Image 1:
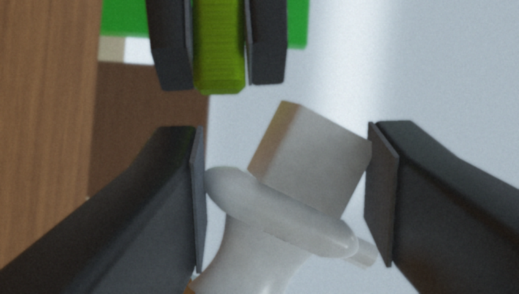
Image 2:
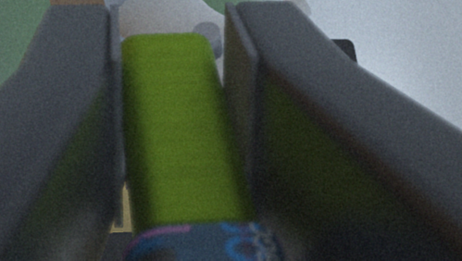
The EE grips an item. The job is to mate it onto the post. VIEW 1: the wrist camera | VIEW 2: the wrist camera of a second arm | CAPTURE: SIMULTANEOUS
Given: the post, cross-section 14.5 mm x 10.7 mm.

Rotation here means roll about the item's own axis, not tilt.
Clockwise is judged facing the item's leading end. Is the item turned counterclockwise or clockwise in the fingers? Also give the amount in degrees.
12 degrees counterclockwise
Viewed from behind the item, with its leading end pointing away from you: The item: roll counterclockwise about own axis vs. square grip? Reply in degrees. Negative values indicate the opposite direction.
-12
